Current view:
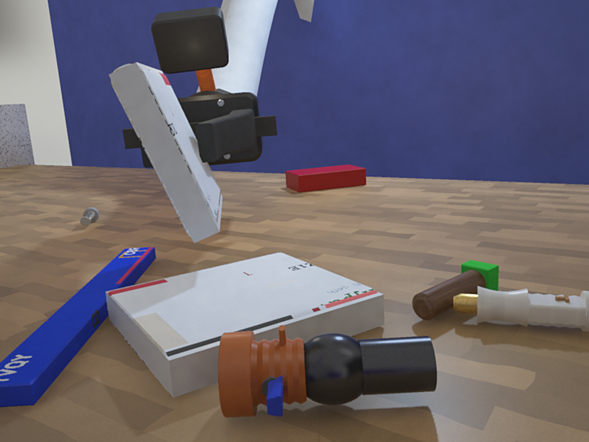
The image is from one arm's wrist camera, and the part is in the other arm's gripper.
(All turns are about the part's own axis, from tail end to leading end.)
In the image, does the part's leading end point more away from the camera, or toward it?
toward
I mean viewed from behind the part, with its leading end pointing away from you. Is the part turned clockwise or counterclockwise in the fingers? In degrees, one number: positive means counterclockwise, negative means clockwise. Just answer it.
-19
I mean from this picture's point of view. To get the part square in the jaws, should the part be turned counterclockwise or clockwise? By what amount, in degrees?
clockwise, 19°
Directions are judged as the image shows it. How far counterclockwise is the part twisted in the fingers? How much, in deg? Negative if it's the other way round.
+19
